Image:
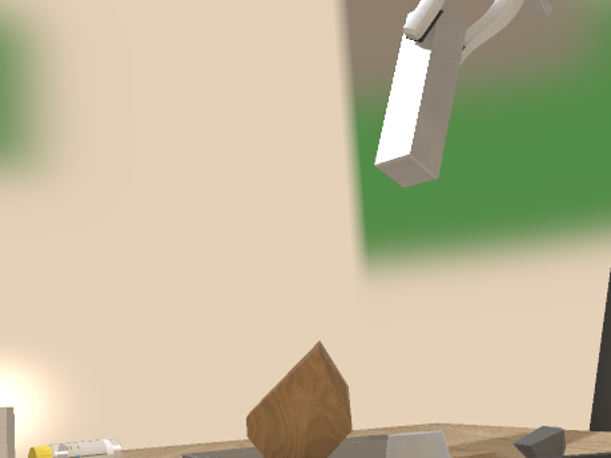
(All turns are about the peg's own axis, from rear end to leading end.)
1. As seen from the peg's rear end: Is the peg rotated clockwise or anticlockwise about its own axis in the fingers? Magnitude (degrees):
clockwise, 10.0°

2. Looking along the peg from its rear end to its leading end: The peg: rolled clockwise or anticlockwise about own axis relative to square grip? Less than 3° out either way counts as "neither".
clockwise
